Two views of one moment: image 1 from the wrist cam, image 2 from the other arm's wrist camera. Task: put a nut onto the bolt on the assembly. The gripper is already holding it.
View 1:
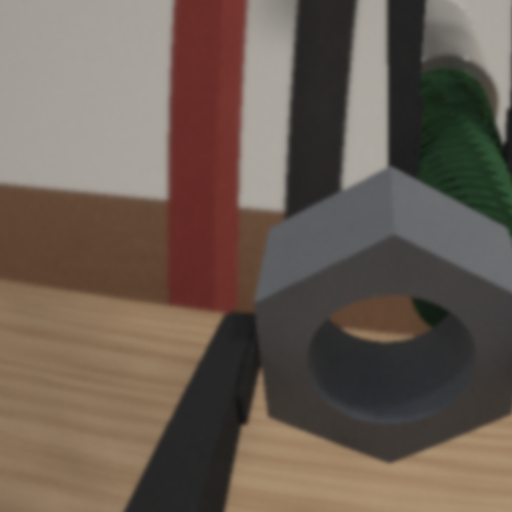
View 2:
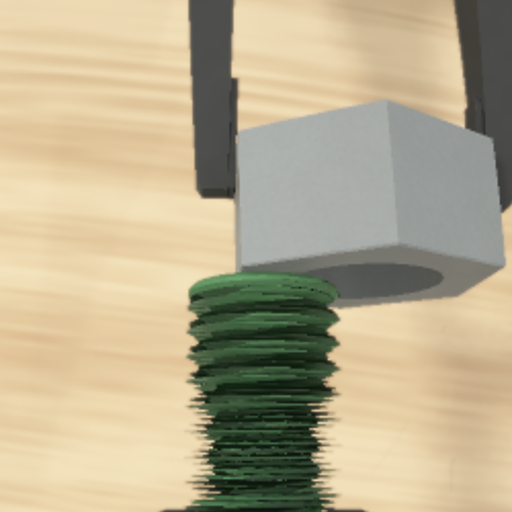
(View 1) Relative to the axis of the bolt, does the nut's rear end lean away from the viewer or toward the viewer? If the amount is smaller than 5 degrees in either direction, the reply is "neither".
neither

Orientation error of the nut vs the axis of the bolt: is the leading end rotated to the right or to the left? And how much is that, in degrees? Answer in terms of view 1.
Left, 2 degrees

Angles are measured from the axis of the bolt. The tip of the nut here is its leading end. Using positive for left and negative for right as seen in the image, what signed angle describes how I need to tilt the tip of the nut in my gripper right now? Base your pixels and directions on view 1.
-2°

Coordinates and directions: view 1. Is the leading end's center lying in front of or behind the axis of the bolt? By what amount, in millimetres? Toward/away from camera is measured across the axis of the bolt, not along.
In front, 3.5 mm

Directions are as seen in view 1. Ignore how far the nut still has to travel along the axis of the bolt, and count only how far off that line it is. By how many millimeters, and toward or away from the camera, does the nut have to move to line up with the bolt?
3.5 mm away from the camera.

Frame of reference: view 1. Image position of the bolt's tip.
[477, 291]

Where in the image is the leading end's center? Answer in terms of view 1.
[387, 284]

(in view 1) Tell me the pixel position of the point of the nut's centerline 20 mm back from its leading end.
[391, 362]

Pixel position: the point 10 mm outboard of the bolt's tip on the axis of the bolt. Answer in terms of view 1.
[482, 327]

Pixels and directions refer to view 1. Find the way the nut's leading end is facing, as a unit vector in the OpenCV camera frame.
[-0.04, -0.49, 0.87]

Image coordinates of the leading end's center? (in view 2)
[363, 282]

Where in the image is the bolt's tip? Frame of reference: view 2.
[263, 288]

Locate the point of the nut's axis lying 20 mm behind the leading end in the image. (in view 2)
[356, 162]

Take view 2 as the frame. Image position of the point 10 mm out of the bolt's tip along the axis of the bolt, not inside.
[263, 226]

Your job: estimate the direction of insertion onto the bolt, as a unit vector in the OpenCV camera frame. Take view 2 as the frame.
[0.00, 1.00, -0.06]

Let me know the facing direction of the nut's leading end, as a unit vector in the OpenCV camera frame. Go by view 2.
[0.03, 1.00, -0.05]

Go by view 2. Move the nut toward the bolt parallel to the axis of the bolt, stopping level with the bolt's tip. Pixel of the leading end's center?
[363, 288]

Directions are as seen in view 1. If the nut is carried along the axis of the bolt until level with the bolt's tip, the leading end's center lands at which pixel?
[387, 281]

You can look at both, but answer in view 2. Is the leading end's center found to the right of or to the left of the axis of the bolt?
Right

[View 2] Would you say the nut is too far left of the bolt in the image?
No
